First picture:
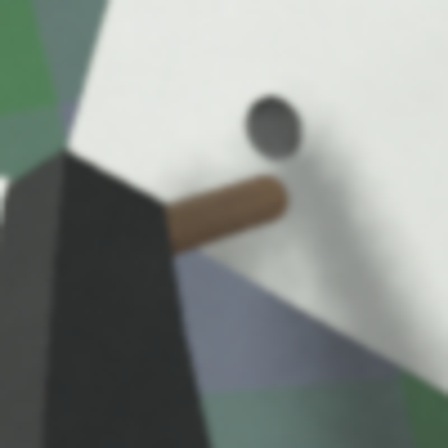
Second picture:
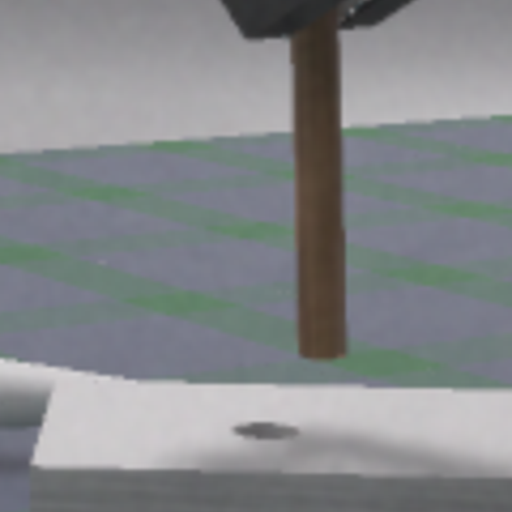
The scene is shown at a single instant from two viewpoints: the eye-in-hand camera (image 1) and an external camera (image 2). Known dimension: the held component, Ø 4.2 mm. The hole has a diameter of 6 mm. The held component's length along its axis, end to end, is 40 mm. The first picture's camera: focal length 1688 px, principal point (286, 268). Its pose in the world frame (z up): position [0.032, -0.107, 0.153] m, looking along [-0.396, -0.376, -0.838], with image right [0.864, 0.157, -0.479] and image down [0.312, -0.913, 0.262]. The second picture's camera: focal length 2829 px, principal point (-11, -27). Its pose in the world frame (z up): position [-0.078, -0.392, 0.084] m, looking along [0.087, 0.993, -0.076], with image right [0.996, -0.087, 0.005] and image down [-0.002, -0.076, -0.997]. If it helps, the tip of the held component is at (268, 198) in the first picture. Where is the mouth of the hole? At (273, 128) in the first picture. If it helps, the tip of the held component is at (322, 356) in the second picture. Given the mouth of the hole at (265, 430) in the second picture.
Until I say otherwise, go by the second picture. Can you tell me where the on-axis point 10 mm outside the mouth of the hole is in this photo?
(267, 317)
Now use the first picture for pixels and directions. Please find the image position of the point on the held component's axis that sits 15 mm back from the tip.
(171, 228)
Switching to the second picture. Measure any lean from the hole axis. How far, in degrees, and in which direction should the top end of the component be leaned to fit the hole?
2° to the right
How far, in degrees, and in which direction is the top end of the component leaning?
2° to the left
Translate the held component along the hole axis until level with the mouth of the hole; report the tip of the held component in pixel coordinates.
(321, 439)
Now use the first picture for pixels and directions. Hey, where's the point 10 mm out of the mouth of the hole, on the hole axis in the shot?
(215, 151)
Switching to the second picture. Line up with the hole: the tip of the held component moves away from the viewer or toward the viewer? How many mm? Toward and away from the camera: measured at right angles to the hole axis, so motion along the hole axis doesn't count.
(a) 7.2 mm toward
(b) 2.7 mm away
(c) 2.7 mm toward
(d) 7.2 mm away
b
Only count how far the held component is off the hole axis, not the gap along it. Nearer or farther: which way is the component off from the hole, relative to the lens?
Nearer
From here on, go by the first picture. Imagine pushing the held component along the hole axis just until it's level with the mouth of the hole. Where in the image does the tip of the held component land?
(308, 179)
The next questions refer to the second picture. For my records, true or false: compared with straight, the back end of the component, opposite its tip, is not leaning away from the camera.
False
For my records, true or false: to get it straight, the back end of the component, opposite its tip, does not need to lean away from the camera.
True
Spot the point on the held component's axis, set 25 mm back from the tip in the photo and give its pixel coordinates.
(316, 66)
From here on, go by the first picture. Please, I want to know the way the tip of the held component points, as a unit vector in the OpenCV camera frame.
[0.49, -0.19, 0.85]
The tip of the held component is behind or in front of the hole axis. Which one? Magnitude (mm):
in front, 1.2 mm
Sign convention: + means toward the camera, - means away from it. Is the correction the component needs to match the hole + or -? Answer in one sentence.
The correction is -.
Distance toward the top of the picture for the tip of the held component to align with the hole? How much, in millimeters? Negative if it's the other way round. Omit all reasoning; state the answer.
5.4
